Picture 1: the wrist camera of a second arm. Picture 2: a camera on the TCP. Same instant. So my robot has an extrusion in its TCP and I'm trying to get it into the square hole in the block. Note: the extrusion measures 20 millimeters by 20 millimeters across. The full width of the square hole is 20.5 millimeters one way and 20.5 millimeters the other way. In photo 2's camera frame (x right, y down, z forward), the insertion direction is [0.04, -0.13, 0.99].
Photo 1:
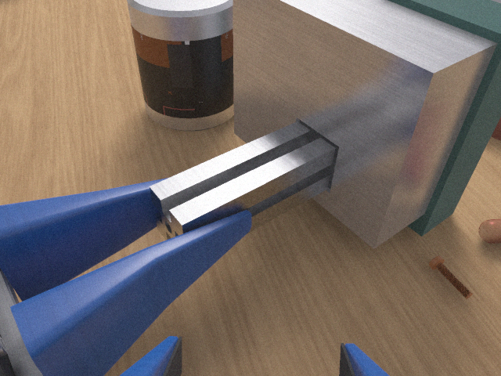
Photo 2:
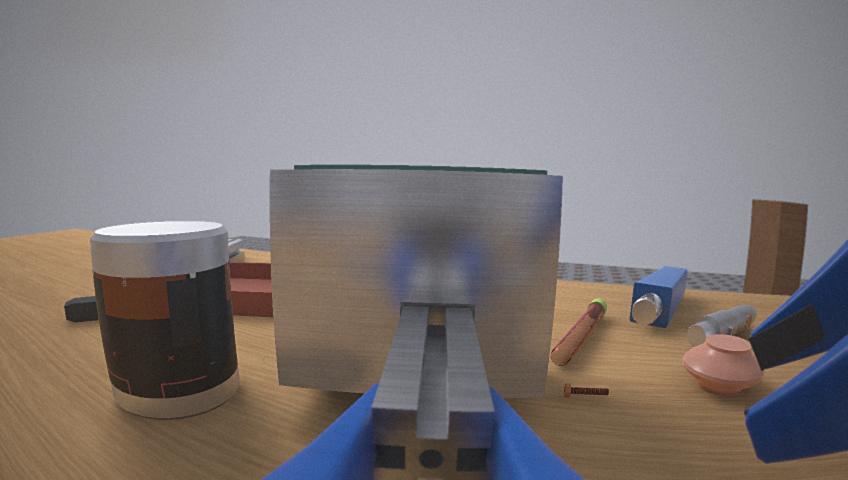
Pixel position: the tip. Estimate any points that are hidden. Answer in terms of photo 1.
[312, 155]

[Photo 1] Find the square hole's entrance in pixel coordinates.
[313, 155]

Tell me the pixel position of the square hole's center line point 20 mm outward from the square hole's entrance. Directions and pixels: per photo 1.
[272, 176]

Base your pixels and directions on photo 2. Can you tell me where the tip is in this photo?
[436, 338]

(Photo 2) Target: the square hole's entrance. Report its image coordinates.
[436, 338]

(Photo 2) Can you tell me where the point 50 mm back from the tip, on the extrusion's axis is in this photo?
[432, 424]

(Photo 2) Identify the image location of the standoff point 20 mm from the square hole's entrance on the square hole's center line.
[435, 364]

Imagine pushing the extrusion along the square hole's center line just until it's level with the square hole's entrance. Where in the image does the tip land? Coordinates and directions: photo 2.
[436, 338]

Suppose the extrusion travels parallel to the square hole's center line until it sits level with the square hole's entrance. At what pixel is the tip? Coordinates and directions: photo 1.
[312, 155]

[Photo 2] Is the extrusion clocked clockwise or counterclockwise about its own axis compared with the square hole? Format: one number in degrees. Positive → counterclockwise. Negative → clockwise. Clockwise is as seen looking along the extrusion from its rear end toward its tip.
0.0

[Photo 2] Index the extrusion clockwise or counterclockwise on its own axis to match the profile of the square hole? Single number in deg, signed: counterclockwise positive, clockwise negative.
0.0

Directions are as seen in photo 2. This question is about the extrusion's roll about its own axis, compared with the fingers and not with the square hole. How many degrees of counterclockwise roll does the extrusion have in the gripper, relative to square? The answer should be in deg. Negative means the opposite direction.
0.0
